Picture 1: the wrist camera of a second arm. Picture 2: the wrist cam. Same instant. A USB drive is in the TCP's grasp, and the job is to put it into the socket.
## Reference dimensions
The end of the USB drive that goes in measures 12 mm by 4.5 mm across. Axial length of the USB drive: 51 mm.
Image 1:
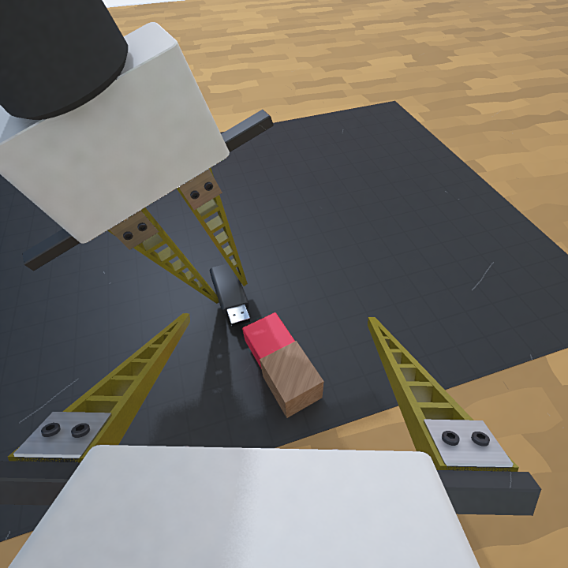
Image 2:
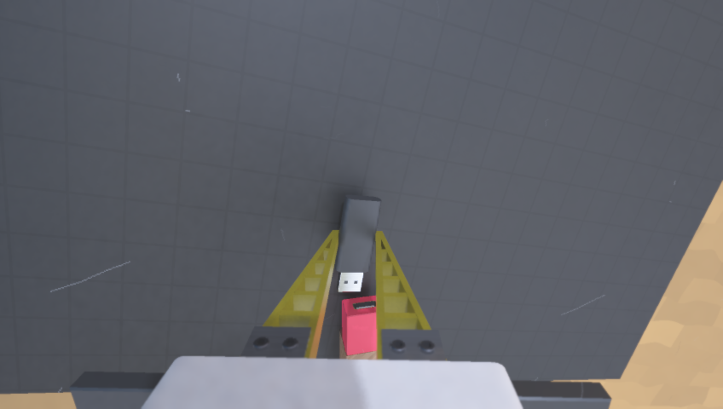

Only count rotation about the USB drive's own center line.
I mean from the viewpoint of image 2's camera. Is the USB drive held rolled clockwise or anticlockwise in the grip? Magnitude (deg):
17° anticlockwise
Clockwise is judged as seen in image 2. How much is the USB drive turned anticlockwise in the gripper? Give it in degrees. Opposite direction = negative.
+17
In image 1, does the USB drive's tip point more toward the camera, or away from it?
Toward
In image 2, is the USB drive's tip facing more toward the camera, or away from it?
Away
